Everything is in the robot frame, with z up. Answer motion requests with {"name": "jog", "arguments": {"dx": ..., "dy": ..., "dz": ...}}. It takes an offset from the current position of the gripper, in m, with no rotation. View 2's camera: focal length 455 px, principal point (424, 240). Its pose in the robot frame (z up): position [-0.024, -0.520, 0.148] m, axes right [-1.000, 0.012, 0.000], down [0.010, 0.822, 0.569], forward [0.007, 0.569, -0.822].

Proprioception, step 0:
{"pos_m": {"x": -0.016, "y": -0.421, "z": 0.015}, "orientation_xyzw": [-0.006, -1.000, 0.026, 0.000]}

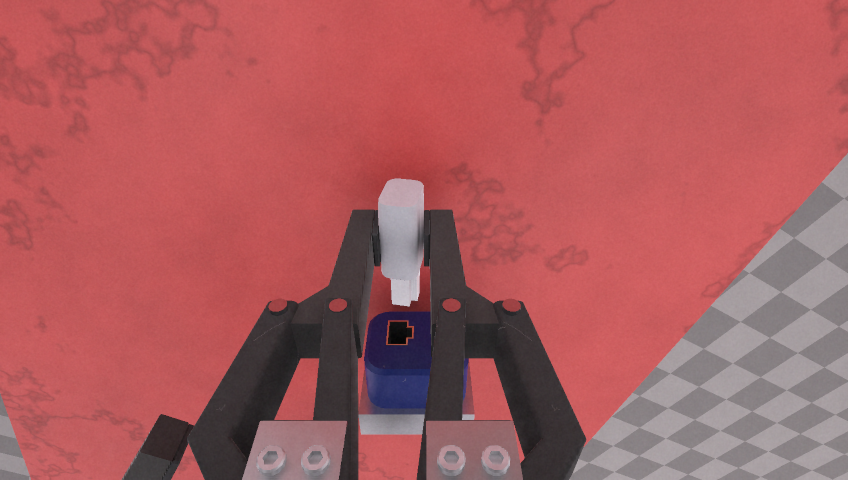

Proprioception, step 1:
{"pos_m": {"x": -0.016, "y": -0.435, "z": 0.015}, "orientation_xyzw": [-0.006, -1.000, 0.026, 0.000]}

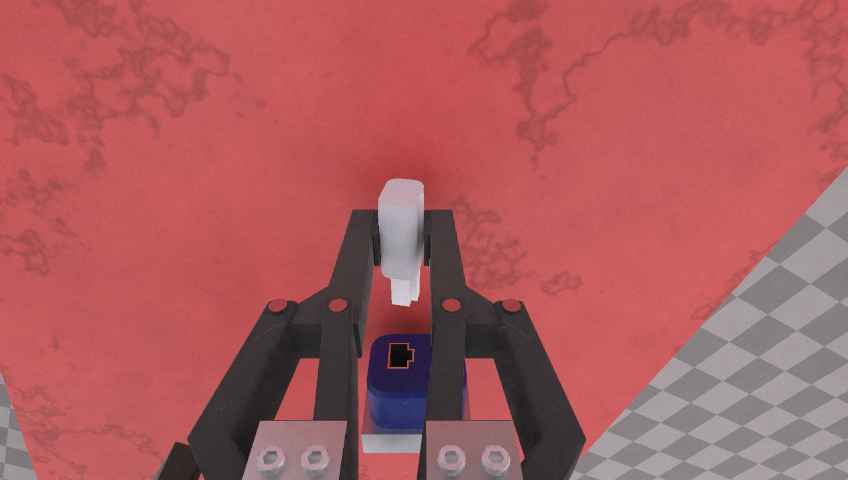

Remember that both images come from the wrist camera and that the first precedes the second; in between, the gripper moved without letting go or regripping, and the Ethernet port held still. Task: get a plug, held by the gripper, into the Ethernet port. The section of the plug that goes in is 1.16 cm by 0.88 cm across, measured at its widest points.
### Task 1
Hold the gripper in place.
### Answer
{"name": "jog", "arguments": {"dx": 0.000, "dy": 0.000, "dz": 0.000}}
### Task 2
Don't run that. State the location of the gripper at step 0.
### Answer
{"x": -0.016, "y": -0.421, "z": 0.015}
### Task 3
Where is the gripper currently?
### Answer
{"x": -0.016, "y": -0.435, "z": 0.015}
